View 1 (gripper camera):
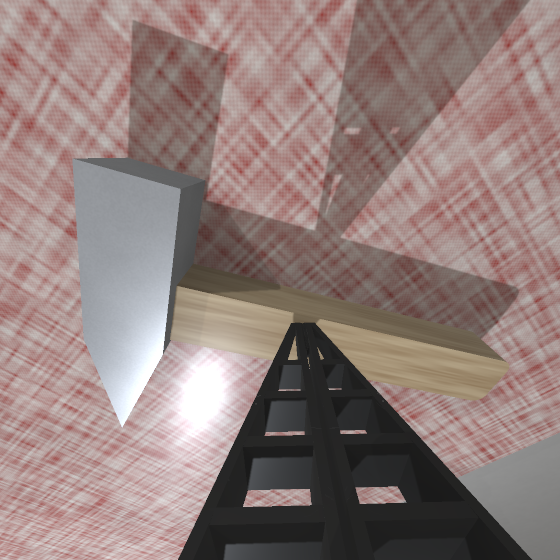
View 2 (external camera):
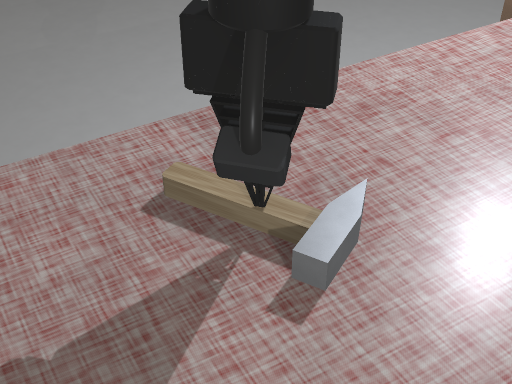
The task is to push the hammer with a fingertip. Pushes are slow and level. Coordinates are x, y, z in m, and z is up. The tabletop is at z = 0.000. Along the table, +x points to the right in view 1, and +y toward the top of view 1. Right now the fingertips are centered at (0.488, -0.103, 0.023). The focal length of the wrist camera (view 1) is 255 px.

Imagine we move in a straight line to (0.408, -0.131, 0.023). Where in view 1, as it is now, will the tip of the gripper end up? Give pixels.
(116, 380)

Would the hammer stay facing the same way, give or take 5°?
No

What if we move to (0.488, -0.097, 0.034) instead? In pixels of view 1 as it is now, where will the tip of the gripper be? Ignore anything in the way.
(306, 329)
